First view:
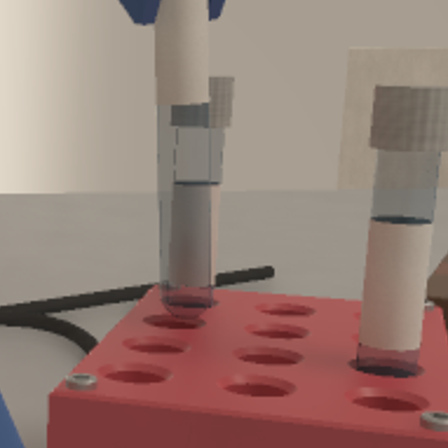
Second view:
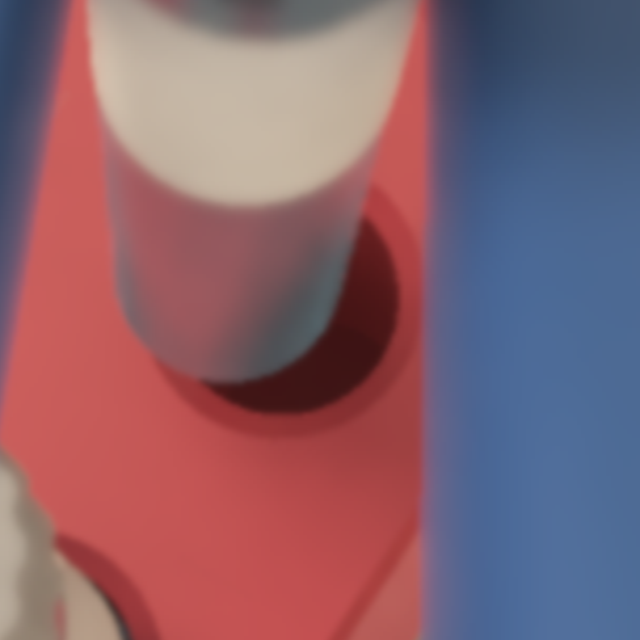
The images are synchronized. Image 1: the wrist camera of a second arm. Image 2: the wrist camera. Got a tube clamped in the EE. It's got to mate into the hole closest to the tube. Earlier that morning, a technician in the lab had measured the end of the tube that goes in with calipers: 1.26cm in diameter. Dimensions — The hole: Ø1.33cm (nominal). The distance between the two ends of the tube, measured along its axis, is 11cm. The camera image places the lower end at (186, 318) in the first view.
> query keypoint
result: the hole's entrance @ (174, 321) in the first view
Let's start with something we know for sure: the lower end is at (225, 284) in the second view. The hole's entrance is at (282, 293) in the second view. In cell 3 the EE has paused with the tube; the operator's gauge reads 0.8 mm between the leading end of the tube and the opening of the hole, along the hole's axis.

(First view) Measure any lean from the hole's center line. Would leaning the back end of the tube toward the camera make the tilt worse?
Yes
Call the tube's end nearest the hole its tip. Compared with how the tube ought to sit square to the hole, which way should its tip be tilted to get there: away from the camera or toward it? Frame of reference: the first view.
Toward it
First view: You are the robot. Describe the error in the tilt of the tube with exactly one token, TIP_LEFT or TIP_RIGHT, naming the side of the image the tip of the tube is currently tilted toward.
TIP_RIGHT
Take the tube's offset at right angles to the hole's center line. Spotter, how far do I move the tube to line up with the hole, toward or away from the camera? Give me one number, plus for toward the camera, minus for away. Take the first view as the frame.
+1.1 mm
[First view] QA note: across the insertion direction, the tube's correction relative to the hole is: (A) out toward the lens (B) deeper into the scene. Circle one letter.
A
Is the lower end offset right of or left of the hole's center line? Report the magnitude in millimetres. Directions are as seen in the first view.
right, 3.0 mm
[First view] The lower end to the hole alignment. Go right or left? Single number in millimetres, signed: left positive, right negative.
3.0
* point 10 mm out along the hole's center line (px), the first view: (176, 283)
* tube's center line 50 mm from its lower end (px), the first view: (182, 121)
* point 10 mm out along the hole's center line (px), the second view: (273, 260)
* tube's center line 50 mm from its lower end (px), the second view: (244, 78)
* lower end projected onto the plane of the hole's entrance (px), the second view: (226, 287)
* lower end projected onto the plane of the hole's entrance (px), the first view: (186, 321)
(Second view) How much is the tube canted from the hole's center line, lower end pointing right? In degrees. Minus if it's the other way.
-5
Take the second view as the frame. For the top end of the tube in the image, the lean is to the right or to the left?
right
